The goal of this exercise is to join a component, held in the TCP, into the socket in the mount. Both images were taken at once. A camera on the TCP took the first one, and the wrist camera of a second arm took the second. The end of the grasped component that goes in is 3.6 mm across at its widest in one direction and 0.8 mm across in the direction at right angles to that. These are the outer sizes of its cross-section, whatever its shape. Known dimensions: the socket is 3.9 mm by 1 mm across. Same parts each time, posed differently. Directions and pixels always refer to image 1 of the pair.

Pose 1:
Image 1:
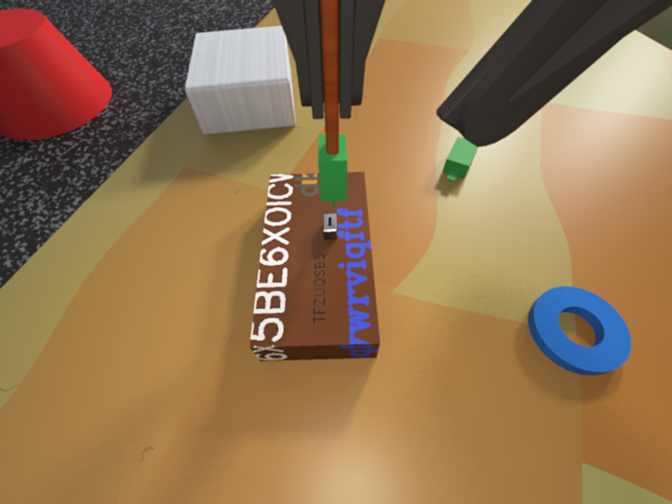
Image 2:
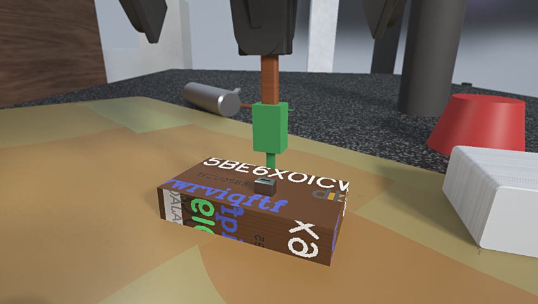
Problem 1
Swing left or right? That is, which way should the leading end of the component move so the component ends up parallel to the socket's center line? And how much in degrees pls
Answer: 1° right
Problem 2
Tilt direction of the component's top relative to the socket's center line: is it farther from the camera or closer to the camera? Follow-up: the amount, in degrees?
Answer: 2° closer
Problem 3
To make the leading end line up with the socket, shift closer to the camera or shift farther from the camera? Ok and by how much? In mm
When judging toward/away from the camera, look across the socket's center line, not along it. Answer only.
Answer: 2.6 mm closer
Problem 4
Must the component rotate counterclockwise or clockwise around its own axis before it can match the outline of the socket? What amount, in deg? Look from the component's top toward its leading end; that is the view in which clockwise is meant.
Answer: 0°
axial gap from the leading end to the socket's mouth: 6.2 mm

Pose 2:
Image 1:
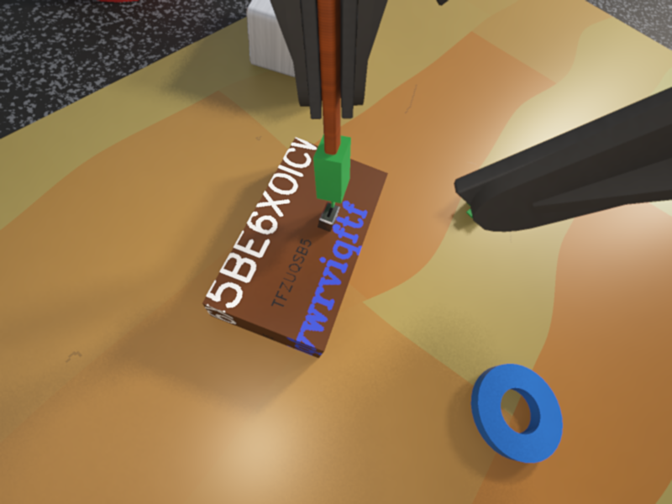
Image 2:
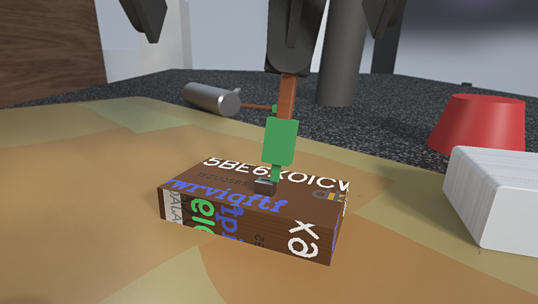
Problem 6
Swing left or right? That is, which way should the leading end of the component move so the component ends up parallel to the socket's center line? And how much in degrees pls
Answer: 10° left
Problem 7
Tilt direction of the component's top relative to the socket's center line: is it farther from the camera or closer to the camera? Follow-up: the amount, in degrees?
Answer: 4° farther
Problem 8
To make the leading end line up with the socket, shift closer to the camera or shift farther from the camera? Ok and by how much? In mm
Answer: 3.6 mm closer
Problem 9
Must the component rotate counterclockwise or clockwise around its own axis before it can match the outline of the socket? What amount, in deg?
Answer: 3° clockwise
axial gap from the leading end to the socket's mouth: 0.3 mm

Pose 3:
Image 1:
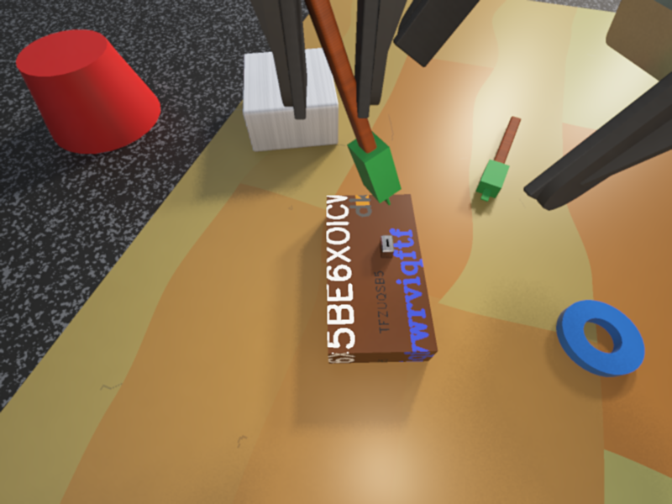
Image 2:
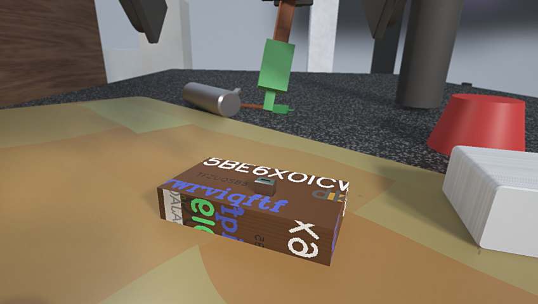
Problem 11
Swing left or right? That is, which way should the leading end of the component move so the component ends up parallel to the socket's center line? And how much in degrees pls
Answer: 19° left
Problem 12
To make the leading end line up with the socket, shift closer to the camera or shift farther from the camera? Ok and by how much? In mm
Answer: 2.2 mm farther
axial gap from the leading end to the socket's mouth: 26.8 mm

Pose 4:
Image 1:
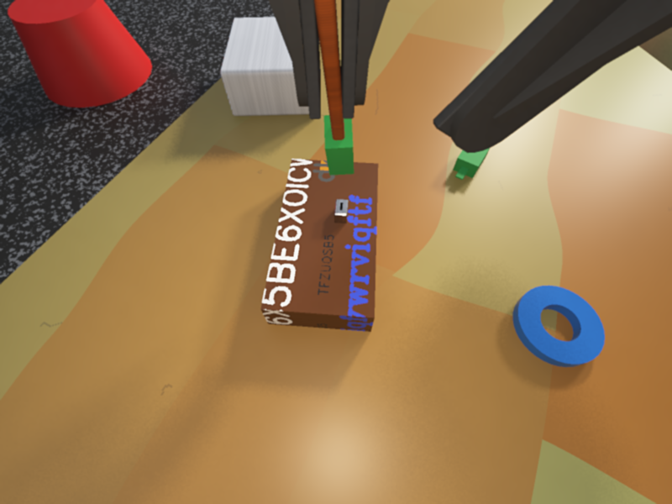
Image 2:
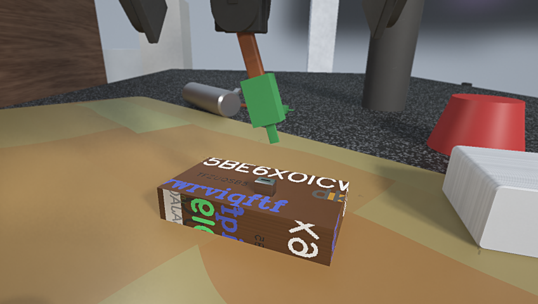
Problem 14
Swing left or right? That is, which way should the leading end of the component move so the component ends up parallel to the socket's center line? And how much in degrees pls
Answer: 3° left
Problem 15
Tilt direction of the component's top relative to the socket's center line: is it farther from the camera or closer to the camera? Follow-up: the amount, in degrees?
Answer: 19° closer
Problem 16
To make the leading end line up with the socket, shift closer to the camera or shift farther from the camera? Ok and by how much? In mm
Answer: 3.3 mm closer
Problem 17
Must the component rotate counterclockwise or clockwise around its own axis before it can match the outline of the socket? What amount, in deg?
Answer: 6° clockwise
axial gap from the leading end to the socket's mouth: 15.7 mm

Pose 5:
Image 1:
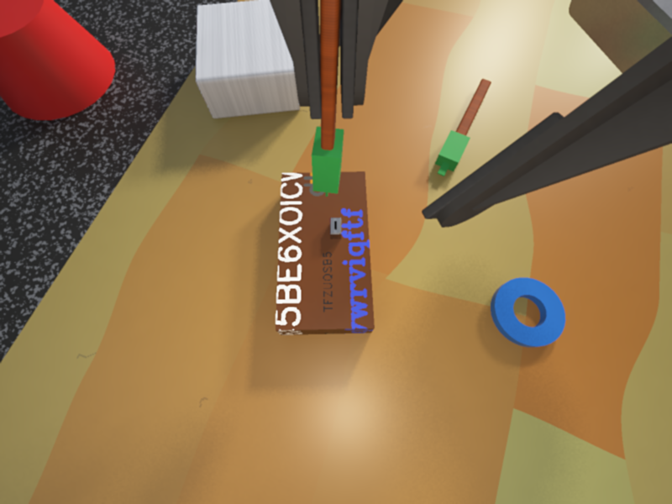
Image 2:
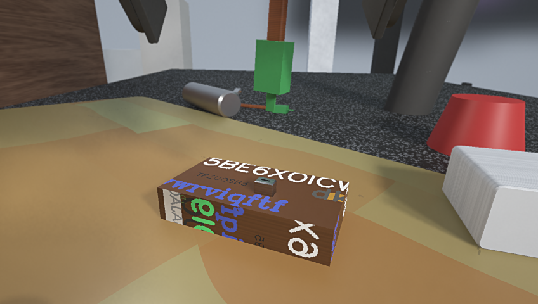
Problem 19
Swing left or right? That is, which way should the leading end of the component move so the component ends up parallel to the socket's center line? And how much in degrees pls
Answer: 2° right
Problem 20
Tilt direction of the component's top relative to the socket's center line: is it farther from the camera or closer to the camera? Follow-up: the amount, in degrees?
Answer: 4° farther
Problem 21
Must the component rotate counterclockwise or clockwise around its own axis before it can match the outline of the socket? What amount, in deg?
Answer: 8° counterclockwise
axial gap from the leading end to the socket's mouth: 26.6 mm
